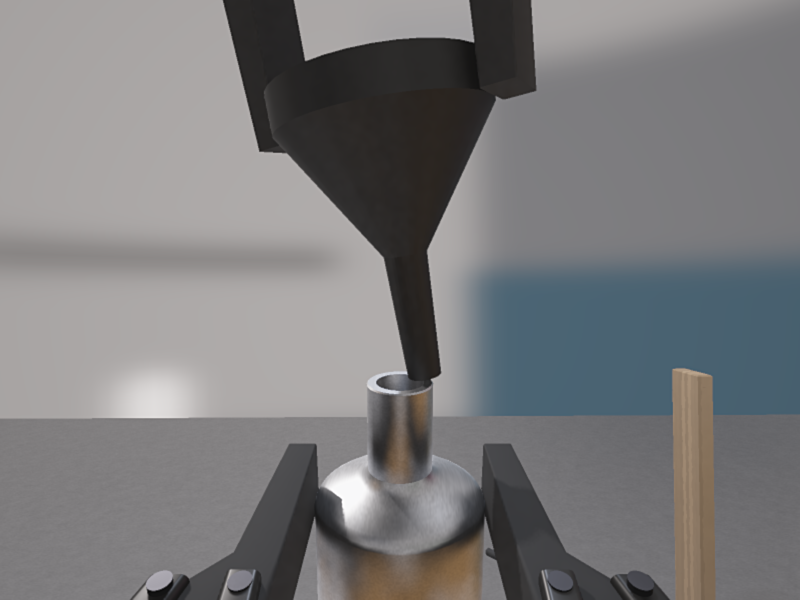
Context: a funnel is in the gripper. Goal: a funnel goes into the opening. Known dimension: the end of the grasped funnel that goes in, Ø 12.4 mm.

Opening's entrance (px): [400, 381]
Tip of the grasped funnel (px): [424, 374]
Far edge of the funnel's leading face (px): [424, 369]
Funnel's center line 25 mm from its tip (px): [411, 291]
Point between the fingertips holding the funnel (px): [386, 123]
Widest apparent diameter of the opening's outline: 48 px
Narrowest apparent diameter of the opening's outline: 17 px
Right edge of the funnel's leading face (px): [441, 372]
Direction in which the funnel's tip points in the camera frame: [0.16, 0.97, 0.18]
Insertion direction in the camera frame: [0.00, 0.98, 0.18]

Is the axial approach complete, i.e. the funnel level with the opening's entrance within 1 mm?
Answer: Yes
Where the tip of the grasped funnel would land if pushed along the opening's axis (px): [424, 377]
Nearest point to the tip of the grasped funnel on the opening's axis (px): [400, 378]

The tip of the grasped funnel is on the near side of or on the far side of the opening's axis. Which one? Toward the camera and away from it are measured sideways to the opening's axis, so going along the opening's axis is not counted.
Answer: Far side

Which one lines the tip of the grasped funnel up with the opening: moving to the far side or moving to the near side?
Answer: Near side
